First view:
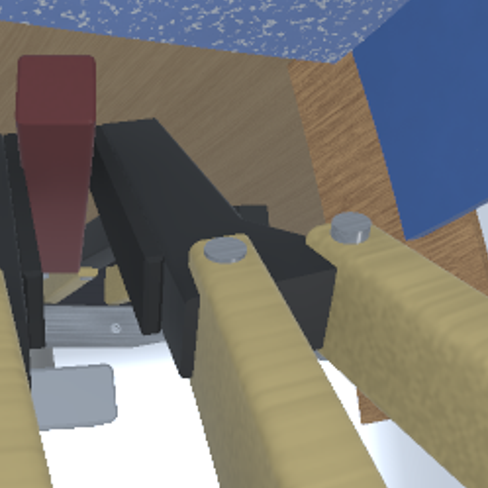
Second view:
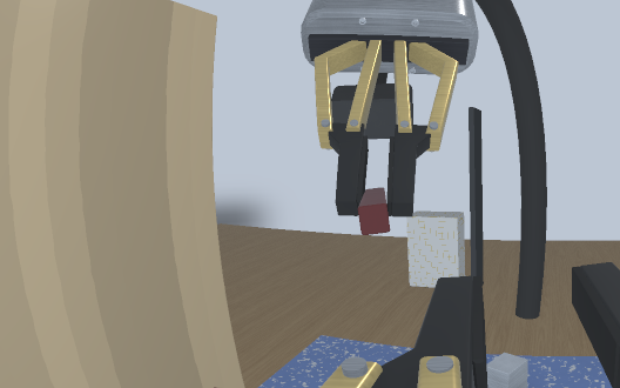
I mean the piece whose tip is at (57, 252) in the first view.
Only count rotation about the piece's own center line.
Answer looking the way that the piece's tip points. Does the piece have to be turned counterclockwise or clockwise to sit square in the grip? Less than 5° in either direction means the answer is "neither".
Counterclockwise
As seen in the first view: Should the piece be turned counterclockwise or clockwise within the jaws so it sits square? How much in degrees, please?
8° counterclockwise
